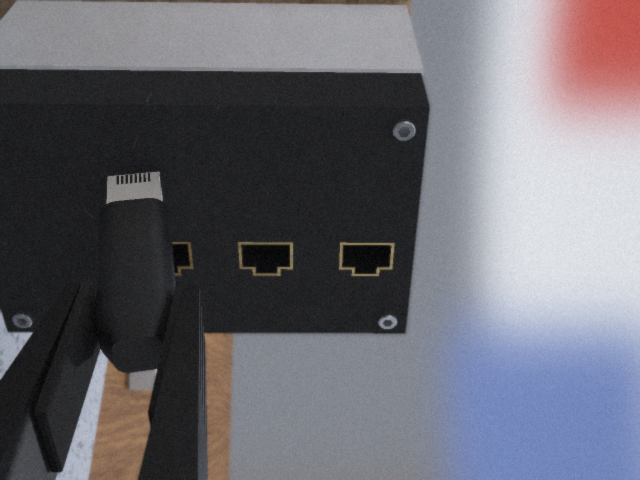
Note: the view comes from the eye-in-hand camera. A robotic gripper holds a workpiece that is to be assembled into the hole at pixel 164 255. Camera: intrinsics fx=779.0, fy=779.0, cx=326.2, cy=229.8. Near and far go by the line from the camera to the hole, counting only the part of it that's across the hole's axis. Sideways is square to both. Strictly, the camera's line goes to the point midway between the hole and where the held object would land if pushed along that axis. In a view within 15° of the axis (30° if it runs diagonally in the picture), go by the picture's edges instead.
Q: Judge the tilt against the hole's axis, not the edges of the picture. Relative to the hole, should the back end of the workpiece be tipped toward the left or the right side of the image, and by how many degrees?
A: Toward the left side, 11 degrees
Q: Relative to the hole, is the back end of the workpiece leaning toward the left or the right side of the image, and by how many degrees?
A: Toward the right side, 11 degrees
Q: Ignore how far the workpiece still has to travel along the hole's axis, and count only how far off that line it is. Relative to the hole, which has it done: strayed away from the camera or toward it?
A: toward
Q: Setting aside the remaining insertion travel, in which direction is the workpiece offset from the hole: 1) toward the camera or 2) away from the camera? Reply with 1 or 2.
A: 1
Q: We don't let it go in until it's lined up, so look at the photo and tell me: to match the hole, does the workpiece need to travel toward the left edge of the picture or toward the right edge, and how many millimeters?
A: Toward the right edge, 11.3 mm
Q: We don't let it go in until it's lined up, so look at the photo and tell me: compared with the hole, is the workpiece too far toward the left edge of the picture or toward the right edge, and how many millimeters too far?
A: Toward the left edge, 11.3 mm
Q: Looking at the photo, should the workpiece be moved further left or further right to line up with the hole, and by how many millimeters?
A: Further right, 11.3 mm
